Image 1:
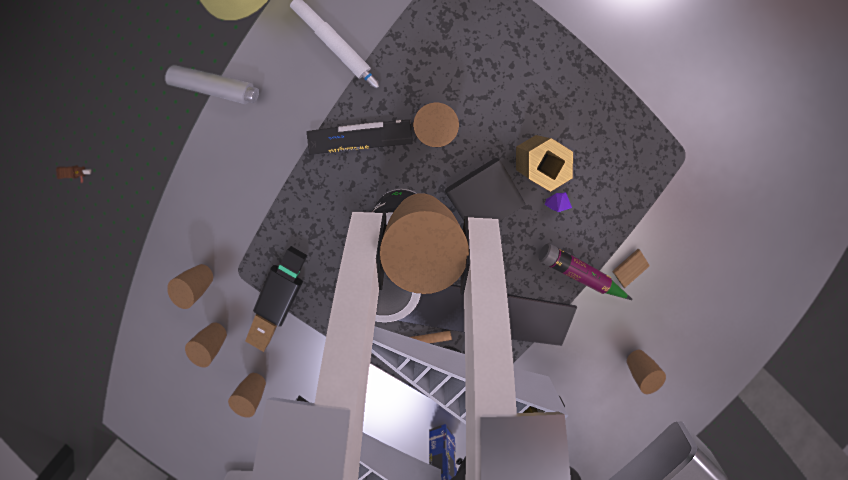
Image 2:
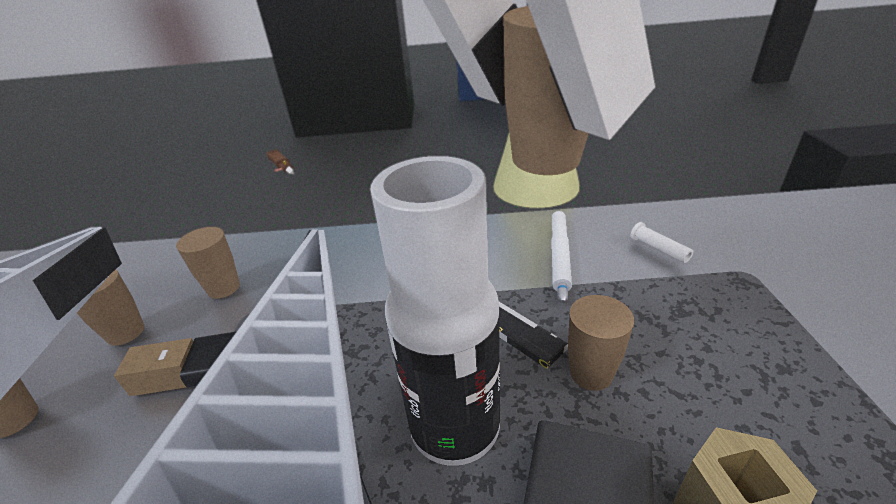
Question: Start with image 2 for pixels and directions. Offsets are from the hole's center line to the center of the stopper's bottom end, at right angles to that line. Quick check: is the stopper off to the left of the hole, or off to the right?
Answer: It's off to the right.
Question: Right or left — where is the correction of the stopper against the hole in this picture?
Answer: Left
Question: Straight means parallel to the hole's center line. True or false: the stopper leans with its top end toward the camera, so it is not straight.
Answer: True
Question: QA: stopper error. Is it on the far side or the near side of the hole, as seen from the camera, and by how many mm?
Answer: Far side, 8.1 mm
